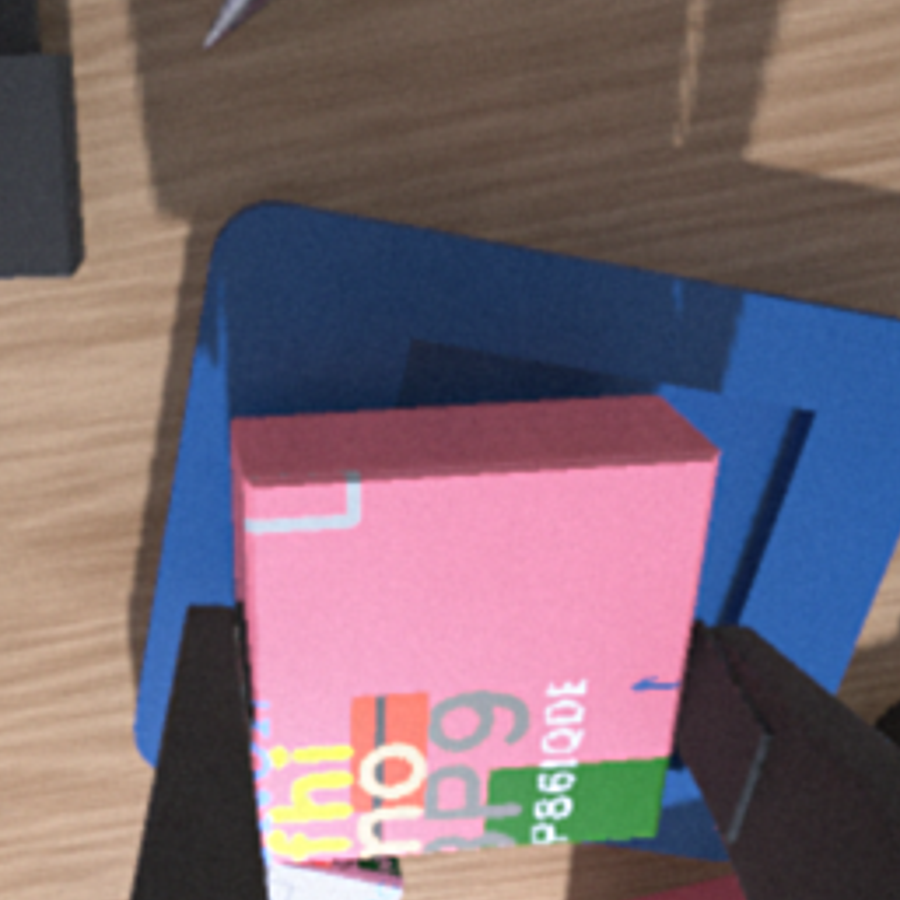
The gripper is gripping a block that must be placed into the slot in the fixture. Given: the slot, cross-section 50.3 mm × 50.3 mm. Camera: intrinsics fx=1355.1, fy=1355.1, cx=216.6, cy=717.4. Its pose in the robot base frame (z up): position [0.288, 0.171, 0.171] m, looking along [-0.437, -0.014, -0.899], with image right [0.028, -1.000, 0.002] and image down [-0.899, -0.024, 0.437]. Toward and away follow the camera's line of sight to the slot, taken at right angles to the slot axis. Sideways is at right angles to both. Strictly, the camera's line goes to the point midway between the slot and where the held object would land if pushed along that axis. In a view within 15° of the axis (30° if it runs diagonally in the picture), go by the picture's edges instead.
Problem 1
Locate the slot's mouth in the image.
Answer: [557, 571]

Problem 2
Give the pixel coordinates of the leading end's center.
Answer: [434, 598]

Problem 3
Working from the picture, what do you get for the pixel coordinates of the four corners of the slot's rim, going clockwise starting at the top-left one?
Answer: [412, 338], [817, 411], [683, 772], [323, 715]

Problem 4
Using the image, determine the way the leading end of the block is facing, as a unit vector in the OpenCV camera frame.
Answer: [-0.07, -0.52, 0.85]

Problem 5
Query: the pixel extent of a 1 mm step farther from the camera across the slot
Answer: 7.2

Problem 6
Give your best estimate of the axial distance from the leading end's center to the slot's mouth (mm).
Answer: 4.8

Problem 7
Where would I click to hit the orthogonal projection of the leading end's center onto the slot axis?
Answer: [566, 584]

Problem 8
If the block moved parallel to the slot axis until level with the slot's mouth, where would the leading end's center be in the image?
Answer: [428, 584]

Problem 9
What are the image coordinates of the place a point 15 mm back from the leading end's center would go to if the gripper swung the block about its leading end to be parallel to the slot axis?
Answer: [453, 645]

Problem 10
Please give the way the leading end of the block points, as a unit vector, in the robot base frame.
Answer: [0.09, 0.07, -0.99]

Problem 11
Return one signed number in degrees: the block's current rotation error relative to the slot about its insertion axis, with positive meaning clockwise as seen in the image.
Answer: -12

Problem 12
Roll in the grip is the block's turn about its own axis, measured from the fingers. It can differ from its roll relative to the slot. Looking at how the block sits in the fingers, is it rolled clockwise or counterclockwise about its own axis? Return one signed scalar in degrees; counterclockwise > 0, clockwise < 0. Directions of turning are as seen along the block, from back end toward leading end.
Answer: 5

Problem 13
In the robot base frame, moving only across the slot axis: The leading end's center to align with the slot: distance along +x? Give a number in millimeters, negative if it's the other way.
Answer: 2.2

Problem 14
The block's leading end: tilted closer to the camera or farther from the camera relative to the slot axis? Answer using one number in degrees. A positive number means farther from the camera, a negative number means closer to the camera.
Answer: -6

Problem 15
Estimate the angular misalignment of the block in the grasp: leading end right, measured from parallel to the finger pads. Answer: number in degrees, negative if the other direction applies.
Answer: -2
